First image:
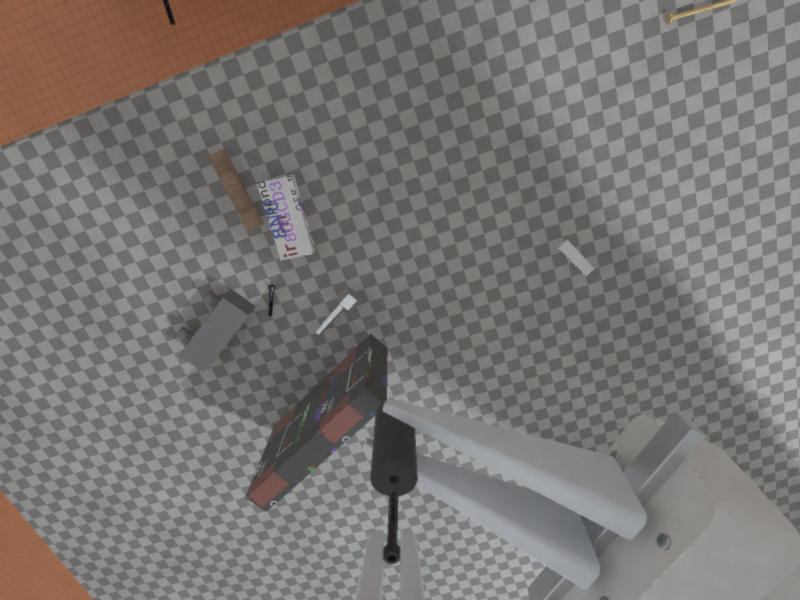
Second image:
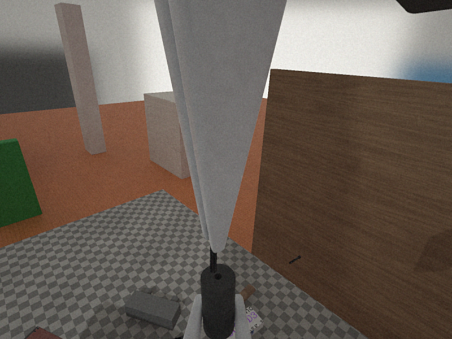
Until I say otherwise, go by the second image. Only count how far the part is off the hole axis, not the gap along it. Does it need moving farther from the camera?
Yes.
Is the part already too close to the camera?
Yes
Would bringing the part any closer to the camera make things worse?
Yes
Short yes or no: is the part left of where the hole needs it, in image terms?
Yes
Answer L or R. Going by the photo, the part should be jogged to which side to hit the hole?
R
